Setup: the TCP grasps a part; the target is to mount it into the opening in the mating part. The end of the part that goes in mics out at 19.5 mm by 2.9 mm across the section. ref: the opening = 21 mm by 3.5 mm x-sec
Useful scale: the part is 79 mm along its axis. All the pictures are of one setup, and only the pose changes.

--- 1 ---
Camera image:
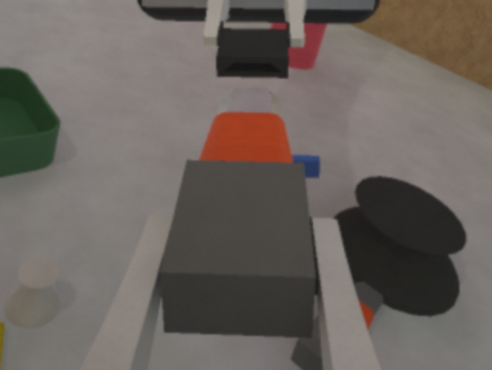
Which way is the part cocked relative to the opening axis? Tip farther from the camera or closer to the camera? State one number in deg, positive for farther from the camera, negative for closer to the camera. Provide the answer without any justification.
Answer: 0.0
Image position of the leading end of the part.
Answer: (250, 89)

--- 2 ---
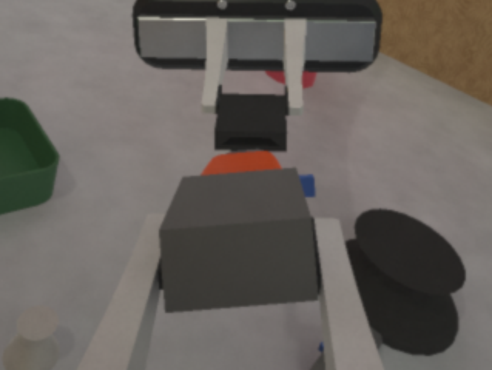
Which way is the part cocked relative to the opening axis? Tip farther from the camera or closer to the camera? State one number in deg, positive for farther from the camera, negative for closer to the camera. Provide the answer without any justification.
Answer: 21.8
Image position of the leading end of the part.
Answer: (244, 153)

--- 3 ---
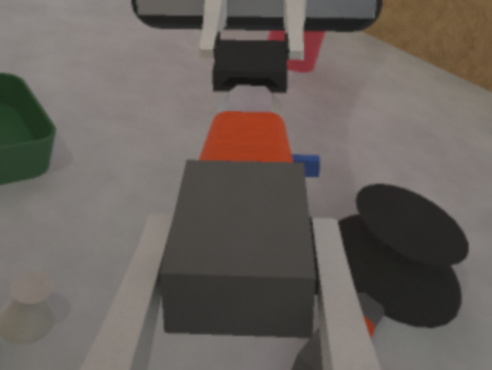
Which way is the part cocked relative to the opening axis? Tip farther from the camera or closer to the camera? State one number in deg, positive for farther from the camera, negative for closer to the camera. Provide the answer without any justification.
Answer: -0.3
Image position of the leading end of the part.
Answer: (250, 88)

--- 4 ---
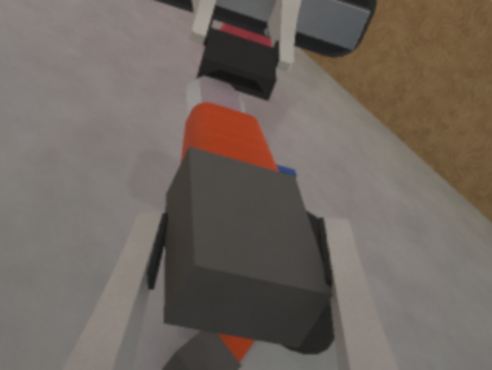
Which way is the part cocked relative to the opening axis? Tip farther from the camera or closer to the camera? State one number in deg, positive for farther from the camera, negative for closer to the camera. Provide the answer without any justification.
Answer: -1.4
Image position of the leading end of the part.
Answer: (215, 82)

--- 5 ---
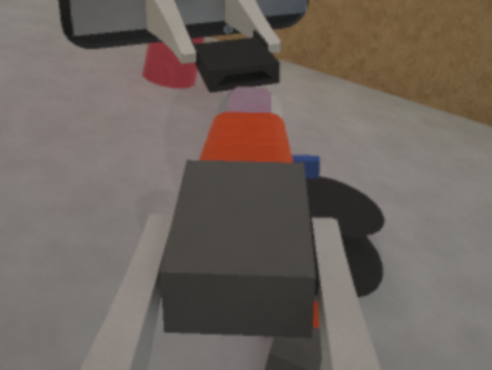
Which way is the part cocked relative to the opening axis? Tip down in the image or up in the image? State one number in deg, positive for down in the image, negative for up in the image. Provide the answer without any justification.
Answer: -2.3
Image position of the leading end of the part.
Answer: (250, 89)

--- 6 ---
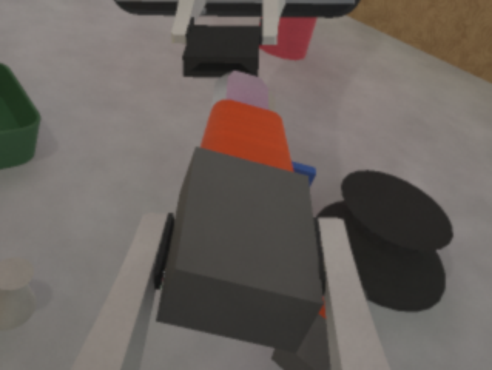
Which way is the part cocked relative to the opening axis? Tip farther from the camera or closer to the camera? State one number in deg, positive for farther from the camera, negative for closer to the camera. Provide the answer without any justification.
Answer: -3.3
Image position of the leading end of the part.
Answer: (247, 76)

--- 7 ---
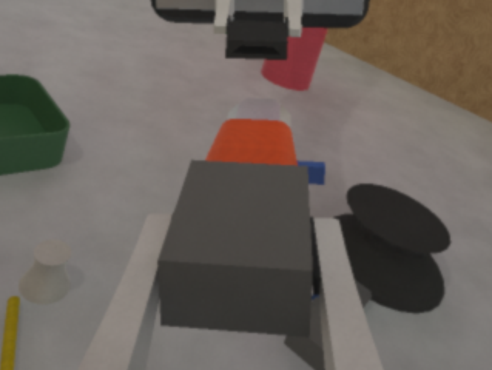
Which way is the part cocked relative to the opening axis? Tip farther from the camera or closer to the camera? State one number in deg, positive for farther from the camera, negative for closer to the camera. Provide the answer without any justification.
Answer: 0.0
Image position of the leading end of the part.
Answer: (260, 101)
